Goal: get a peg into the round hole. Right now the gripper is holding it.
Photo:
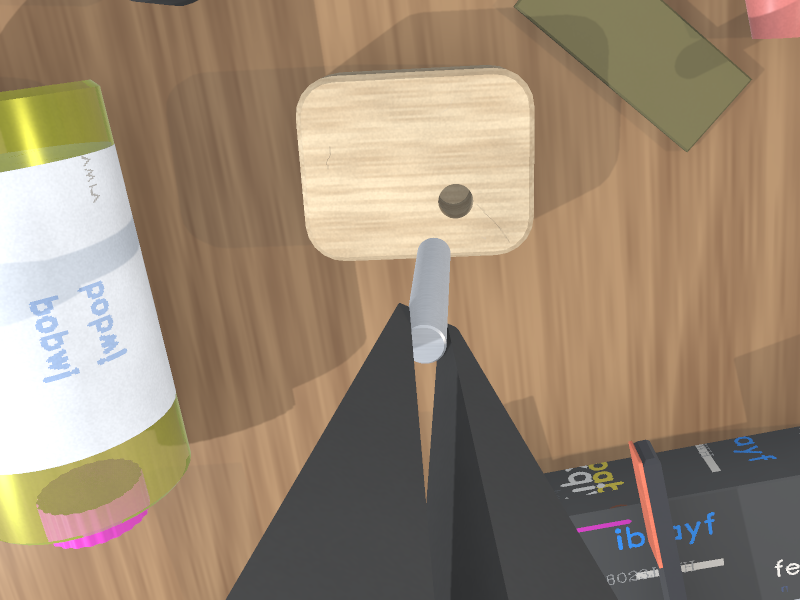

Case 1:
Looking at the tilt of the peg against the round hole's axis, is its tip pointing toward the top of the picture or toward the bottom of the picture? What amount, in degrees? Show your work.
Tip at (434, 252)
50 mm back along its center line: (424, 345)
If it were straight, that would be at (436, 325)
The difference has a component of 20.6 px toward the bottom of the picture
At about 4.97 px/mm, that's 20.6 / 4.97 = 4.1 mm
Its rear end leans asin(4.1 / 50) = 5° that way, so its tip points toward the top of the picture
So: up, 5°

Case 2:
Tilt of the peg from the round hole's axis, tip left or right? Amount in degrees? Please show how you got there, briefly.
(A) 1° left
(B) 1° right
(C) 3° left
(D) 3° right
Tip at (434, 252)
50 mm back along its center line: (424, 345)
If it were straight, that would be at (436, 325)
The difference has a component of 11.9 px left
At about 5.34 px/mm, that's 11.9 / 5.34 = 2.2 mm
Its rear end leans asin(2.2 / 50) = 3° that way, so its tip points right
So: D

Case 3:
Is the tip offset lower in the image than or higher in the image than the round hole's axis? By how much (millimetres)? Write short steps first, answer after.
Tip at (434, 252), round hole at (455, 201)
Gap along the axis ≈ 35.4 mm
Pushed straight in, it lands at (432, 220)
Its miss has a component of 19.0 px toward the bottom of the picture
Scale that way ≈ 3.4 px/mm
Offset = 19.0 / 3.4 = 5.6 mm
So: lower, 5.6 mm

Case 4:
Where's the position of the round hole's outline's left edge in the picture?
(438, 201)

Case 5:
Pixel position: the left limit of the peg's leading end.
(419, 252)

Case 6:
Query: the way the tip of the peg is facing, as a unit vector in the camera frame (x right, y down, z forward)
[0.08, -0.40, 0.91]

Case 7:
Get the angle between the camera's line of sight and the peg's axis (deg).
20°

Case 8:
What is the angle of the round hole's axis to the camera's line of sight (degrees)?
12°

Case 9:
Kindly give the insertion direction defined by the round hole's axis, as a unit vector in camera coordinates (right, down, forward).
[0.03, -0.33, 0.94]

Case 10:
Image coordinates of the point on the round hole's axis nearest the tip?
(461, 231)
